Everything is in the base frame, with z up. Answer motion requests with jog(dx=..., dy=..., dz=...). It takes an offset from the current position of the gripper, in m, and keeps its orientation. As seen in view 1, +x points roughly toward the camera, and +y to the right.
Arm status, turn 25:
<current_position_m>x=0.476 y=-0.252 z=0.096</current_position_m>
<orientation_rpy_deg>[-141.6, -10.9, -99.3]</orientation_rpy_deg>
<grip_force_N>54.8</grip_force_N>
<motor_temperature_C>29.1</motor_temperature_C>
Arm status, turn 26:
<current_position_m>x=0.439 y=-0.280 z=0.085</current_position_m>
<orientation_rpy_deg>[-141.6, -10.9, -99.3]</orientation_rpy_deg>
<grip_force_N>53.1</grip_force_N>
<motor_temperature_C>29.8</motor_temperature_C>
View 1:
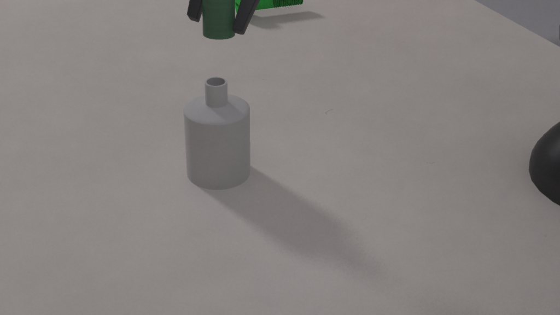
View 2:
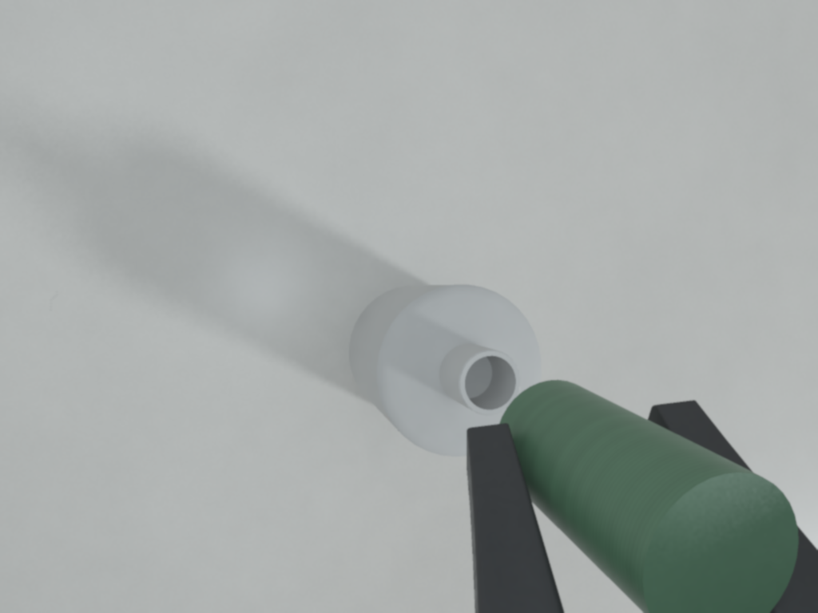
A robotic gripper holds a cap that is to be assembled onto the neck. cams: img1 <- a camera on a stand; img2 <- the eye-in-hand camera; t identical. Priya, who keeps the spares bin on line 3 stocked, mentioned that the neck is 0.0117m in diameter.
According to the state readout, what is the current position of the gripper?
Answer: x=0.439 y=-0.280 z=0.085
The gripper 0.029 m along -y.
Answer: jog(dx=0.000, dy=-0.029, dz=0.000)
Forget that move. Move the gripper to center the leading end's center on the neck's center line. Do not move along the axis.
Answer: jog(dx=0.003, dy=-0.002, dz=0.000)
